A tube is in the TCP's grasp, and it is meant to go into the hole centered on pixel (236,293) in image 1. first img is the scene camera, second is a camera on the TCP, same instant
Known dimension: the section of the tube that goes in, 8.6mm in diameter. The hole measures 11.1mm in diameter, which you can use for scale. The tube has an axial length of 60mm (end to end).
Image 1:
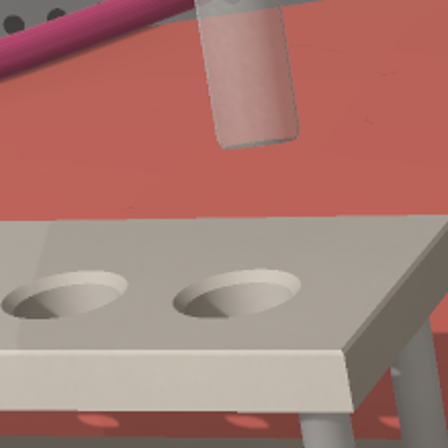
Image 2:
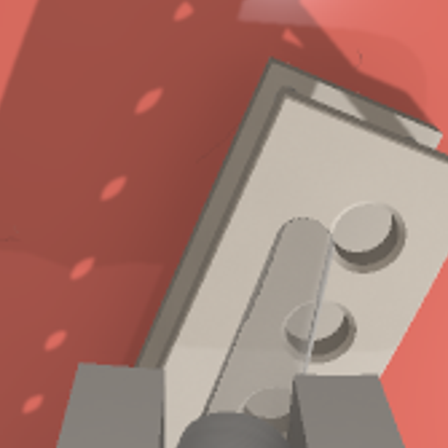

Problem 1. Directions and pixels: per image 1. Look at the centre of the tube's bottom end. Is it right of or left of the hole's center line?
right

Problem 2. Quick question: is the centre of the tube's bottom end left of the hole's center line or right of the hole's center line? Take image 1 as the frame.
right

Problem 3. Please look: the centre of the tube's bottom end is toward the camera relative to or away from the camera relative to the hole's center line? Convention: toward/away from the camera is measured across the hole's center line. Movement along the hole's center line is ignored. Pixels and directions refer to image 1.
away

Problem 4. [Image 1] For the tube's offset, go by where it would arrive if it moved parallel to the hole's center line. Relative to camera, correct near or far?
Near

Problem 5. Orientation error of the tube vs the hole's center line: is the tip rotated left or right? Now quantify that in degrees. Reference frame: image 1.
1° left

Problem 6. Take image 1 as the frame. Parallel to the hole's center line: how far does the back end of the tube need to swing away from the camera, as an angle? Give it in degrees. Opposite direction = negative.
-13

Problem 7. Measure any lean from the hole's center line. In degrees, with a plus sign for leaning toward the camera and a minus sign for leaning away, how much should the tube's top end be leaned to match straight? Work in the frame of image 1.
+13°
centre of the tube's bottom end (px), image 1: (259, 143)
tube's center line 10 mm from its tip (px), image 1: (244, 44)
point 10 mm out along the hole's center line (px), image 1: (219, 199)
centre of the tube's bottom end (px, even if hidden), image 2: (305, 242)
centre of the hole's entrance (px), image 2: (367, 237)
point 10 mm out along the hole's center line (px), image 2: (379, 264)
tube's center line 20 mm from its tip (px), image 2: (285, 305)
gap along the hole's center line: 1.14 cm
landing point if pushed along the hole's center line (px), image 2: (297, 212)
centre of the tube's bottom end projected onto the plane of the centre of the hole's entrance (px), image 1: (278, 248)

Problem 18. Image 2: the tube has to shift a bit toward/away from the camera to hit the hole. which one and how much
away, 8.5 mm

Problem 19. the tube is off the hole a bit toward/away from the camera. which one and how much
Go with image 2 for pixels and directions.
toward, 8.5 mm

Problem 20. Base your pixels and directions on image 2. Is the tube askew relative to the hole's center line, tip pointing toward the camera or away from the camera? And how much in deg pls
6° away

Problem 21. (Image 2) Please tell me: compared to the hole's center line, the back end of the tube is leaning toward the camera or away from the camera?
toward
